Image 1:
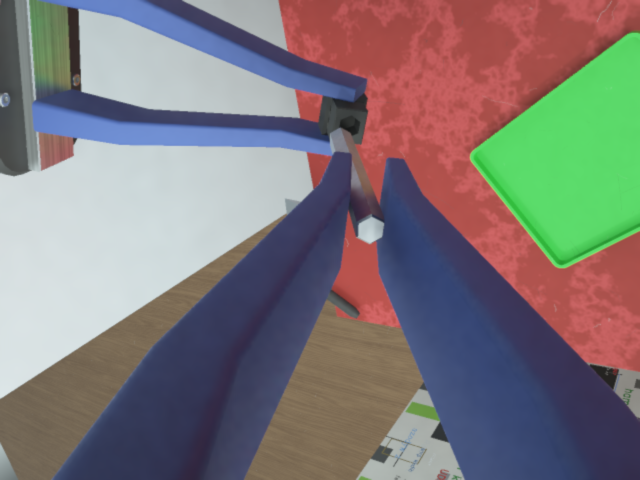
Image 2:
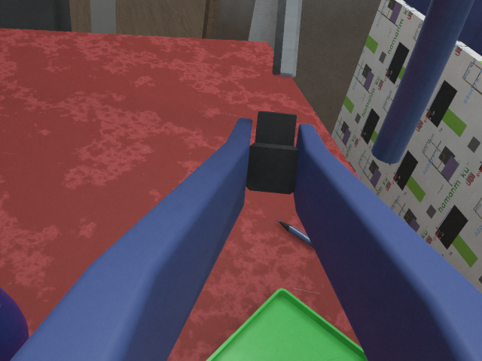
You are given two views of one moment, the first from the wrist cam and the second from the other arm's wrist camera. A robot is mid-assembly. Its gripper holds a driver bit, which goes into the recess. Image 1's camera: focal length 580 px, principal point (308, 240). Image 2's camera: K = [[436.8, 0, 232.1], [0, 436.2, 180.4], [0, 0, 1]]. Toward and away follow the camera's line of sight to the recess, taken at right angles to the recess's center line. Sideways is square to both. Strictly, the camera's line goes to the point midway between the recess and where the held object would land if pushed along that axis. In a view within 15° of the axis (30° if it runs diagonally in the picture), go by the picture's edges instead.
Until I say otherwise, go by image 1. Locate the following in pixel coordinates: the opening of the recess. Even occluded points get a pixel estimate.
(349, 126)

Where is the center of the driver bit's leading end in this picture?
(339, 138)

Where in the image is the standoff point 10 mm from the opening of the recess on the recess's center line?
(354, 136)

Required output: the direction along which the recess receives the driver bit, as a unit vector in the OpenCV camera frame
[-0.09, -0.48, 0.87]

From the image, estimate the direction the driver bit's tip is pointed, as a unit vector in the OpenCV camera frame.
[-0.06, -0.46, 0.88]

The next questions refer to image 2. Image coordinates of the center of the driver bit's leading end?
(283, 76)

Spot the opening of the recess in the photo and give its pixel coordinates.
(276, 114)

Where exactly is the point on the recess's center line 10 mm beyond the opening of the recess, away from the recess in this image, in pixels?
(279, 82)

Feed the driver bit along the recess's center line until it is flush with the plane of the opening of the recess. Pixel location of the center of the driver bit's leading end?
(280, 112)

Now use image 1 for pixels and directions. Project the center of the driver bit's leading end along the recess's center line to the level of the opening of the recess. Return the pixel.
(335, 127)

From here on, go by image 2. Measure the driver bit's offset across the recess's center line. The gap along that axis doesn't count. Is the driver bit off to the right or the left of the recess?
It's off to the right.

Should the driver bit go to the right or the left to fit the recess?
It should go to the left.

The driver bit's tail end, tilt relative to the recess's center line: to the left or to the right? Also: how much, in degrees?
Left, 1°

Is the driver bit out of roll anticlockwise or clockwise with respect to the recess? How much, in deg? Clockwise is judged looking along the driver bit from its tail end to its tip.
Anticlockwise, 8°

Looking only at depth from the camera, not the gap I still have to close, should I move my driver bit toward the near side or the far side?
Toward the far side.

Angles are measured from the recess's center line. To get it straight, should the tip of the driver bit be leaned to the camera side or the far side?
Lean it 2° to the camera side.
